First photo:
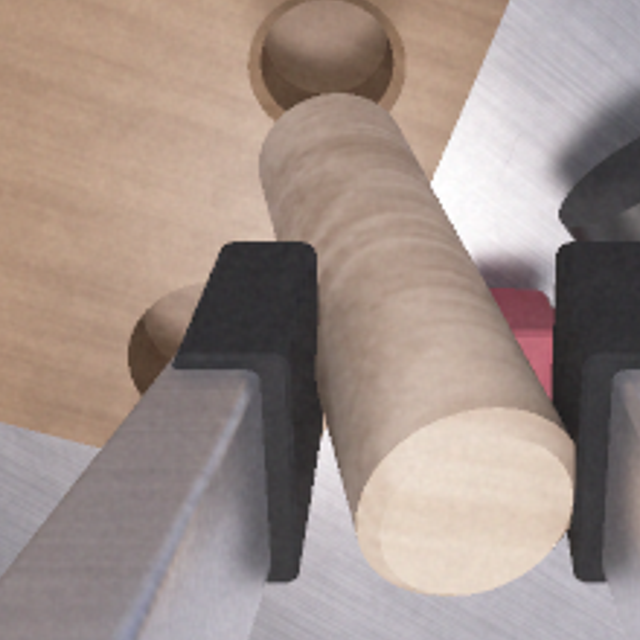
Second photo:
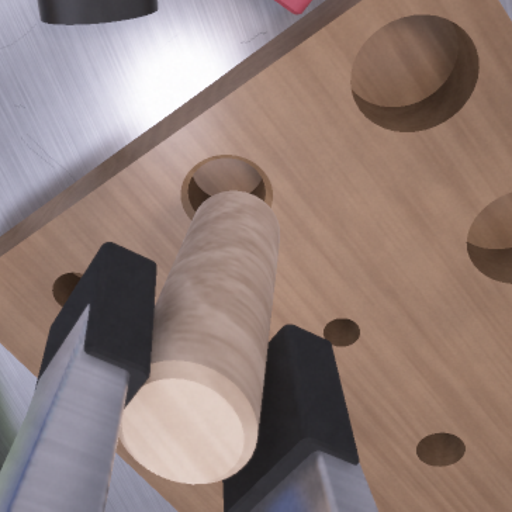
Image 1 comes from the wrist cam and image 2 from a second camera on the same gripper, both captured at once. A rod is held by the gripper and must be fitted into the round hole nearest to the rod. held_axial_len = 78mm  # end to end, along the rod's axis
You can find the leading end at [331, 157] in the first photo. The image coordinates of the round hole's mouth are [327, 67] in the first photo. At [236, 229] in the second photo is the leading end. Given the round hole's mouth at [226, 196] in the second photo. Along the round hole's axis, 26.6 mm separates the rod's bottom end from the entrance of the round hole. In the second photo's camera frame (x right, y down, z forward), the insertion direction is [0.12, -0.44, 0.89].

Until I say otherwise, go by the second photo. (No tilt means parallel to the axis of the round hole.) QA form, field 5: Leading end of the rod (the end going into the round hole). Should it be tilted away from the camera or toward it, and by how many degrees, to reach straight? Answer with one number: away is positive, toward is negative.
-7.9°
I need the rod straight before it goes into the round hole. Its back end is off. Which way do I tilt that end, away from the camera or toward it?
Away from the camera.
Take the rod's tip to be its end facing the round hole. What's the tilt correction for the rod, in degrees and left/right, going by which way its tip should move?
5.8° left
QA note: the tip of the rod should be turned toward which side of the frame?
Left
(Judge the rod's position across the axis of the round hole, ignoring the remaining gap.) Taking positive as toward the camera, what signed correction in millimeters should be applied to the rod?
-4.8 mm
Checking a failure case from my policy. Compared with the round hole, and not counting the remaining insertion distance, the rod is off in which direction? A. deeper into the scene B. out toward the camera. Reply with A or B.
B
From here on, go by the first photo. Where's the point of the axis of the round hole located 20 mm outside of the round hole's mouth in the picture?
[329, 107]
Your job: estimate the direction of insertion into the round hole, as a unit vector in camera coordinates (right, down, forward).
[-0.10, -0.37, 0.93]
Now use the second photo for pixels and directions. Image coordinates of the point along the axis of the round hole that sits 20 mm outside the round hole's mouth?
[225, 232]
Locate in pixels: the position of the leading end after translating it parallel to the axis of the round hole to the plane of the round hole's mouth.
[236, 181]
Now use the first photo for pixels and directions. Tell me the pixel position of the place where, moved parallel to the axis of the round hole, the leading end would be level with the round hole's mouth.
[328, 98]
